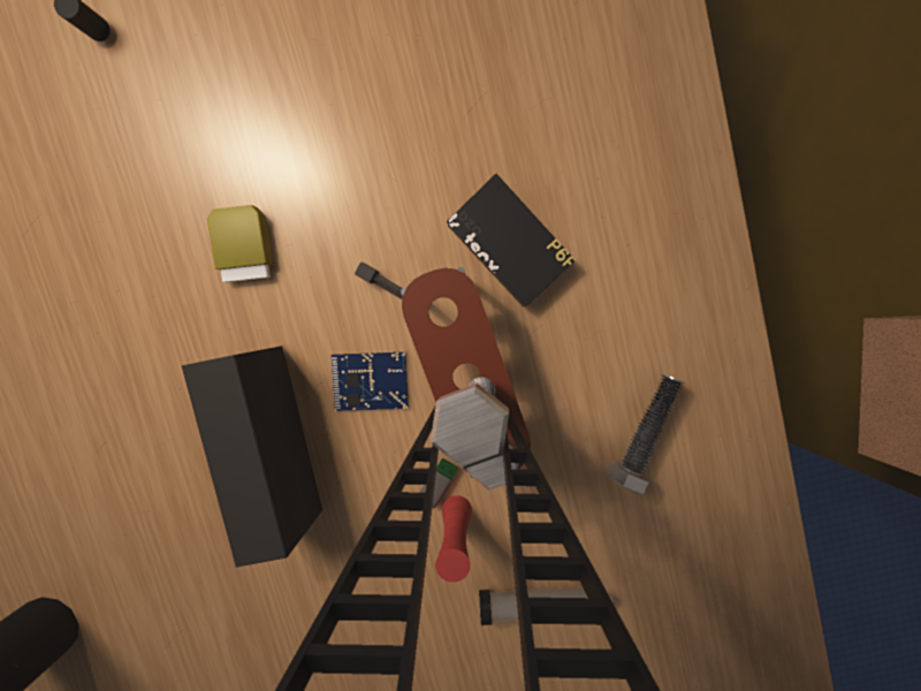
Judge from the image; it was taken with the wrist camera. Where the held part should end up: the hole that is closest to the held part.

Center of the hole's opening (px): [467, 377]
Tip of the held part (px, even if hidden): [481, 390]
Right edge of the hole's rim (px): [481, 377]
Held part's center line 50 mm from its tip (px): [475, 410]
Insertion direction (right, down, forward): [0.01, -0.08, 1.00]
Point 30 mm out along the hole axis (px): [466, 389]
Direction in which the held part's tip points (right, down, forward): [0.09, -0.02, 1.00]
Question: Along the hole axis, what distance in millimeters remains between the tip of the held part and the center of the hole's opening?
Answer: Hard to tell when looking along the axis: about 0 to 11 mm. A side view would help.
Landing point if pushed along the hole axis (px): [481, 387]
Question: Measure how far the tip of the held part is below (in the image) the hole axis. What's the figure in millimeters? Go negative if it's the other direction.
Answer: 5.8
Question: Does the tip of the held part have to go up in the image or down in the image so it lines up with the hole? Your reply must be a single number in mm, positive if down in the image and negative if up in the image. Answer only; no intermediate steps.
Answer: -5.8
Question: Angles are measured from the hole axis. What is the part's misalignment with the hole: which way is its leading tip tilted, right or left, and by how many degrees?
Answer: Right, 5 degrees
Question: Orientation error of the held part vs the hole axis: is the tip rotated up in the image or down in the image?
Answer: Down
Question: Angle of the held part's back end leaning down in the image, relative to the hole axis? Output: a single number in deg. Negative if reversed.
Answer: -4
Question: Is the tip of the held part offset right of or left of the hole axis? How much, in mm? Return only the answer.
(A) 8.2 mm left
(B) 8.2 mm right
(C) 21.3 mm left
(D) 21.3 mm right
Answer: B
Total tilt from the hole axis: 6 deg
